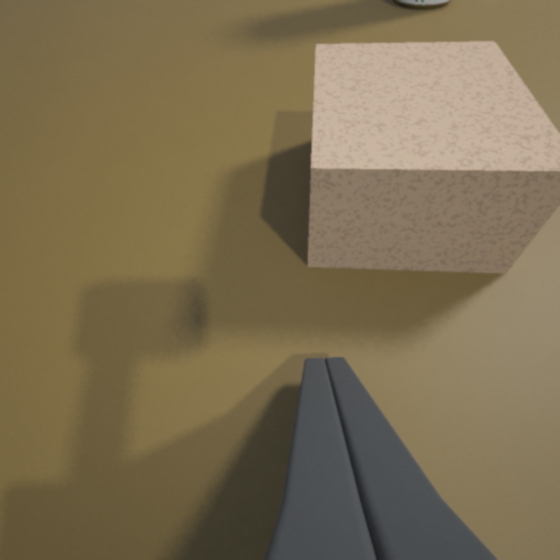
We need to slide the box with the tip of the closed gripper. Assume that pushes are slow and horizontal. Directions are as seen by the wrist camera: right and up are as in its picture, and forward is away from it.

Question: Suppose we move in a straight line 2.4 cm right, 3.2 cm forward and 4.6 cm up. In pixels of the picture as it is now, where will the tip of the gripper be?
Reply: [376, 229]

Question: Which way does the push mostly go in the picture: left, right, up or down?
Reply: up

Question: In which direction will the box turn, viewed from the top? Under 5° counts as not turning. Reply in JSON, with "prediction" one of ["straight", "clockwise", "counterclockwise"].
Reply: {"prediction": "straight"}

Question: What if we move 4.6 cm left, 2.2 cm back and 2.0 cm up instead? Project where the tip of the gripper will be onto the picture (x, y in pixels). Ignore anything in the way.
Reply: [138, 305]

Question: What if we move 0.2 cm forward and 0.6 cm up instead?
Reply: [323, 346]

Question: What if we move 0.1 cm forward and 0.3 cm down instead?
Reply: [323, 378]
